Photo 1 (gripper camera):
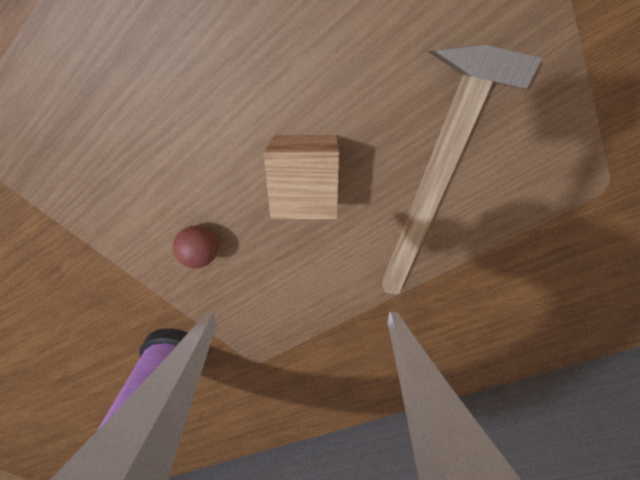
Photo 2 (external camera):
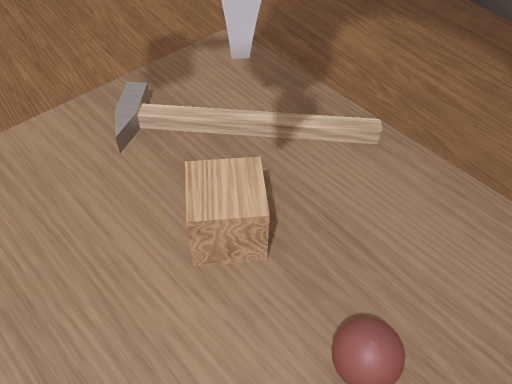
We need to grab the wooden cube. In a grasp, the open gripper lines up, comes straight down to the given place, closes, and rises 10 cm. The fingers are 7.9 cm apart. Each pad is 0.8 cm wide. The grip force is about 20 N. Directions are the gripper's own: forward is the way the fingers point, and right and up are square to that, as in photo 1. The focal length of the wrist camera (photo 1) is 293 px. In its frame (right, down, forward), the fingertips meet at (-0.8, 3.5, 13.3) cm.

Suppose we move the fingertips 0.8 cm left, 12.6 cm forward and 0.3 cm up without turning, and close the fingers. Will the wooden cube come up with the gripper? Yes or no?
No
